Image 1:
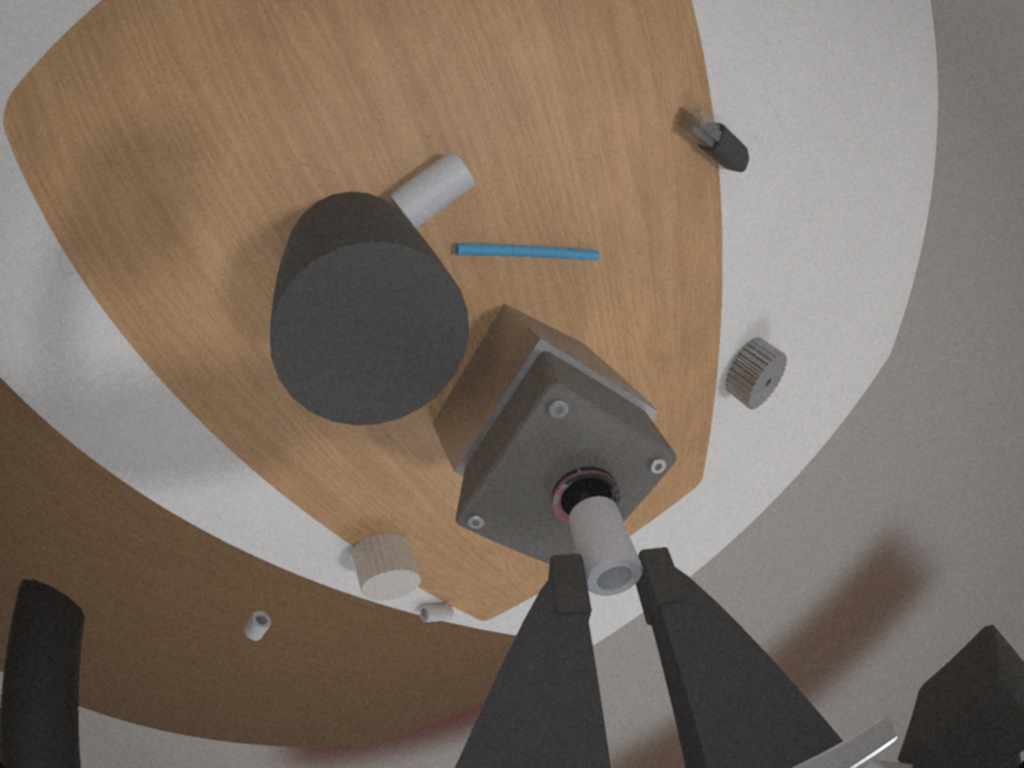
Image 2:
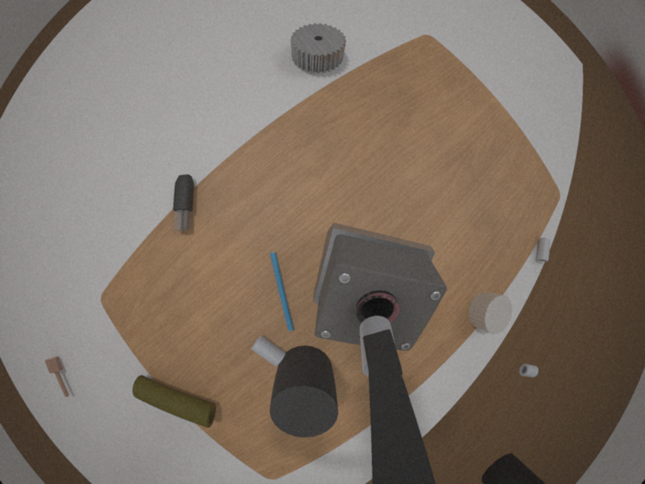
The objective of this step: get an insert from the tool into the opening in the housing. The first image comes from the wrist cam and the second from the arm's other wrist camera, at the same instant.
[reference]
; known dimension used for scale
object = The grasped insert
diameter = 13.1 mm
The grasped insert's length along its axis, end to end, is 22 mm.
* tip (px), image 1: (593, 516)
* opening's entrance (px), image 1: (586, 501)
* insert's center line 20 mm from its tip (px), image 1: (612, 571)
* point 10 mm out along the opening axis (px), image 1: (592, 523)
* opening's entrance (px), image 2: (377, 311)
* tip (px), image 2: (375, 327)
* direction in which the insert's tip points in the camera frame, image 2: [0.07, -0.37, 0.93]
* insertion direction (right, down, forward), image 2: [0.07, -0.42, 0.91]
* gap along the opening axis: 9 mm
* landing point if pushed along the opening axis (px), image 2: (373, 313)
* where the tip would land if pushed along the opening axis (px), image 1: (587, 495)

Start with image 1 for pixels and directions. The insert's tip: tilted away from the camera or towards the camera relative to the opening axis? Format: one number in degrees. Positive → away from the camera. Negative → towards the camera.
-2

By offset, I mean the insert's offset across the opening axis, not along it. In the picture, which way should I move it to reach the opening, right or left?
left

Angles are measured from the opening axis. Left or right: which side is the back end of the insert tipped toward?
Right

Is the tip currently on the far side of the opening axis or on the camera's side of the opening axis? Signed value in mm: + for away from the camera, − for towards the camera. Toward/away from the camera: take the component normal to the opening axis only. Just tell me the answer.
-2
